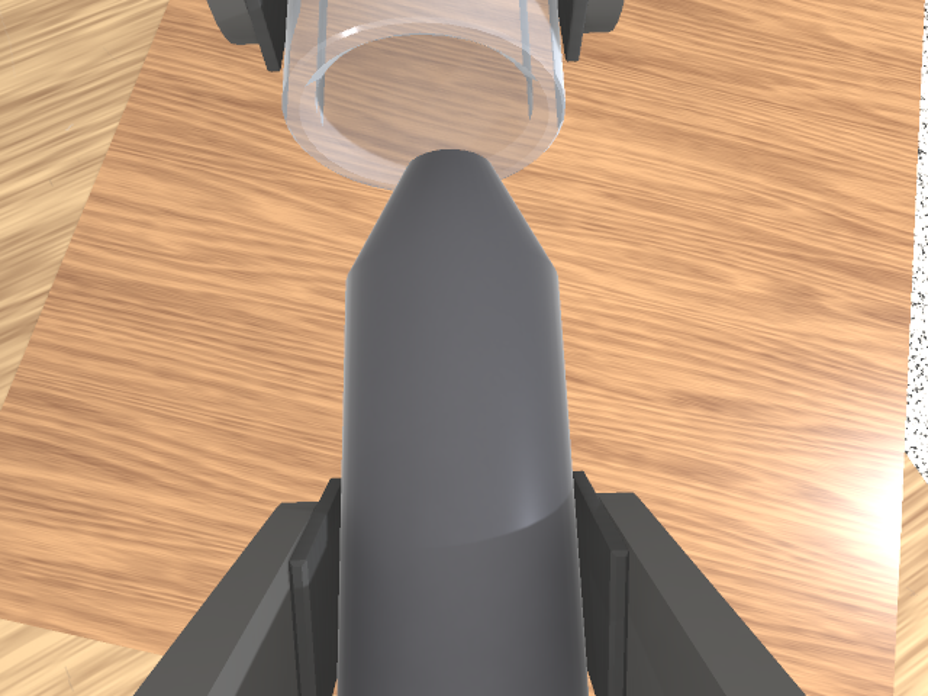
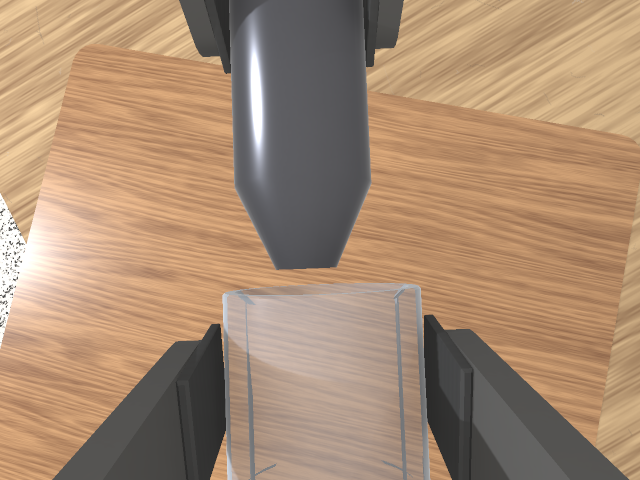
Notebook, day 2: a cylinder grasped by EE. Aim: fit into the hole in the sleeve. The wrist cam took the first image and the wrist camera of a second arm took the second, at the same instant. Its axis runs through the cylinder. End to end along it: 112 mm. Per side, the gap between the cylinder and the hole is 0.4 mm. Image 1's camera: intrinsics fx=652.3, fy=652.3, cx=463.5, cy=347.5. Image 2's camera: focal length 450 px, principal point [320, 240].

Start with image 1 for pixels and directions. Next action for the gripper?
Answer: Shift the cylinder 3 mm left and 6 mm towards the camera. Then push it straight in.
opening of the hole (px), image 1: [425, 124]
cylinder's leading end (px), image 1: [449, 174]
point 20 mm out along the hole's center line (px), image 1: [427, 259]
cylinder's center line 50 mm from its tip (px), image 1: [458, 532]
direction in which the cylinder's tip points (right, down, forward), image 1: [-0.03, -0.96, 0.27]
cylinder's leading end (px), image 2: [306, 268]
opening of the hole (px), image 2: [321, 288]
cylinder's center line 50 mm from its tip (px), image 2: [297, 38]
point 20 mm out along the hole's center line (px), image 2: [317, 187]
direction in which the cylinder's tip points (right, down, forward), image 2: [0.04, 1.00, -0.06]
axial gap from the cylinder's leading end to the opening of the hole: 4 mm
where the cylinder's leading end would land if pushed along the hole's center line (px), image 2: [307, 287]
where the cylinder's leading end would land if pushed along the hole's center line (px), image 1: [448, 150]
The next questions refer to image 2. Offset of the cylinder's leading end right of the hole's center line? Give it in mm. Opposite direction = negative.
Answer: -3
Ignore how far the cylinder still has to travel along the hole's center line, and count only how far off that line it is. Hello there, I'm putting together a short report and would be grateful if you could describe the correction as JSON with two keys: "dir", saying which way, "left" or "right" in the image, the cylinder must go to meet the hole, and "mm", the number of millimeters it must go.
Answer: {"dir": "right", "mm": 3}
